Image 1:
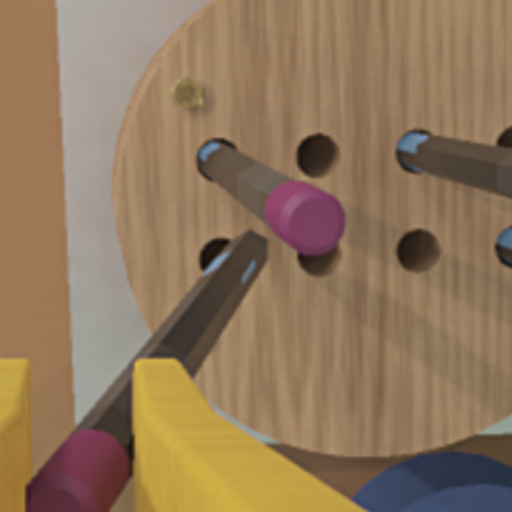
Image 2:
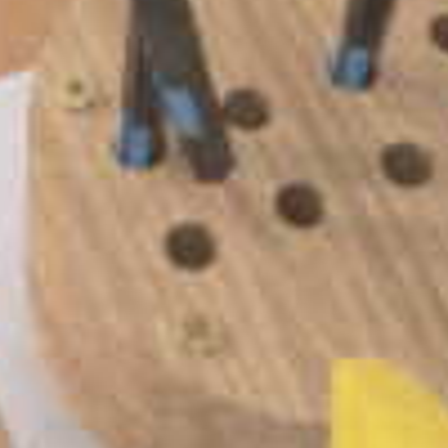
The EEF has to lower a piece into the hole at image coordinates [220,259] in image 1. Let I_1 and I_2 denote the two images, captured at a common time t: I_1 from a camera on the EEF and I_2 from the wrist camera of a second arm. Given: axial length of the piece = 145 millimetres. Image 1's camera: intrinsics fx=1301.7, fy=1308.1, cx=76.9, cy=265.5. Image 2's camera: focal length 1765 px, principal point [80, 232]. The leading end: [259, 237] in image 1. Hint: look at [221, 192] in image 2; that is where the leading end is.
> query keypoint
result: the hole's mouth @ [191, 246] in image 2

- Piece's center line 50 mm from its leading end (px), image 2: [177, 59]
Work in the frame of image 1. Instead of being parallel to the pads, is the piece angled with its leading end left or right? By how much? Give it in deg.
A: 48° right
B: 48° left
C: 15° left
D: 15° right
D
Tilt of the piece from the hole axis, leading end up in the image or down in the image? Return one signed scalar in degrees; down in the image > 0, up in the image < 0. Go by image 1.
-3
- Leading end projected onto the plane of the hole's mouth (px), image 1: [255, 234]
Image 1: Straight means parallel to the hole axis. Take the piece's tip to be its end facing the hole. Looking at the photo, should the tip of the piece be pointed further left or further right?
It should be pointed further left.
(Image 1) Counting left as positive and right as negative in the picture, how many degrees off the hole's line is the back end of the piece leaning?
15°
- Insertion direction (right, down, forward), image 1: [0.00, -0.15, 0.99]
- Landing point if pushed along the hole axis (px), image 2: [218, 207]
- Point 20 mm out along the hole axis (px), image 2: [202, 184]
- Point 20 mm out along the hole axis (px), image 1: [232, 274]
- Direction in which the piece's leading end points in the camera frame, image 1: [0.26, -0.19, 0.95]
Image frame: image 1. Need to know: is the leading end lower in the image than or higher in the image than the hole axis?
Higher
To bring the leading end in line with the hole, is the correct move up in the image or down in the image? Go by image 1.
Down
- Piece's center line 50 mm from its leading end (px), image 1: [219, 291]
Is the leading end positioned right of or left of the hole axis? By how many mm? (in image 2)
Right, 3.1 mm
